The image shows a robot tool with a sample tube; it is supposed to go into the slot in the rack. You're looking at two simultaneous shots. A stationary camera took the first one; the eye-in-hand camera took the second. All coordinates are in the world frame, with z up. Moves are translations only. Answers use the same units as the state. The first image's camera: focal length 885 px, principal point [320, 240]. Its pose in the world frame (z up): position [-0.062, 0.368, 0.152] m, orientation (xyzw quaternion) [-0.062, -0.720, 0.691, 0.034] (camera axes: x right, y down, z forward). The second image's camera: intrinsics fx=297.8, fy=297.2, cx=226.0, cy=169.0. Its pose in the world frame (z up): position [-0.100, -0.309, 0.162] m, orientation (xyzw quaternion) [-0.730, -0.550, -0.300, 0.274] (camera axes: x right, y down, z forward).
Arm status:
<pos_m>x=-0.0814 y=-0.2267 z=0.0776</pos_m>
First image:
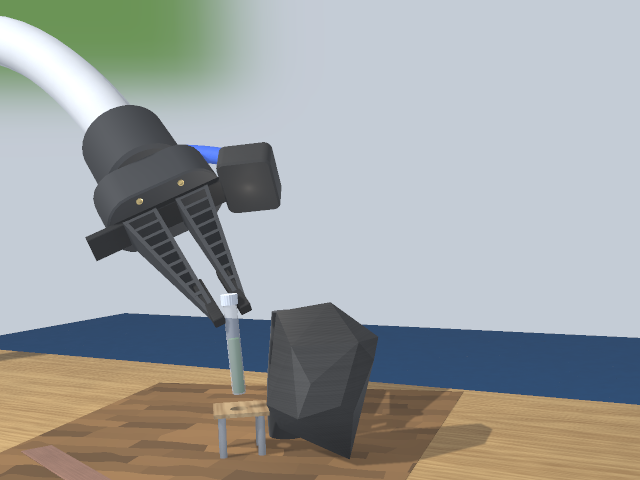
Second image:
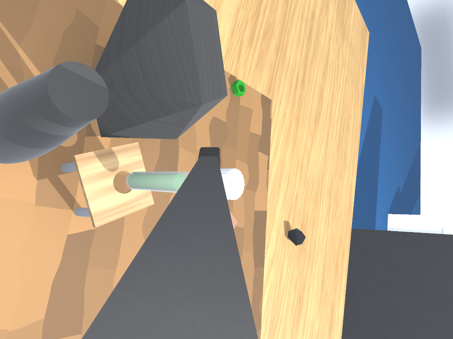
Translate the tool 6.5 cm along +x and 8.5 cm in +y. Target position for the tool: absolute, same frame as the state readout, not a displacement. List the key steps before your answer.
Now at x=-0.0814 y=-0.2267 z=0.0776
Move by x=0.0650 y=0.0850 z=0.0000
x: -0.0814 + 0.0650 = -0.0164
y: -0.2267 + 0.0850 = -0.1417
z: 0.0776 + 0.0000 = 0.0776
So: x=-0.0164 y=-0.1417 z=0.0776
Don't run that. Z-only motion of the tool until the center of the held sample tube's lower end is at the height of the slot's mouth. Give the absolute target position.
x=-0.0814 y=-0.2267 z=0.0674
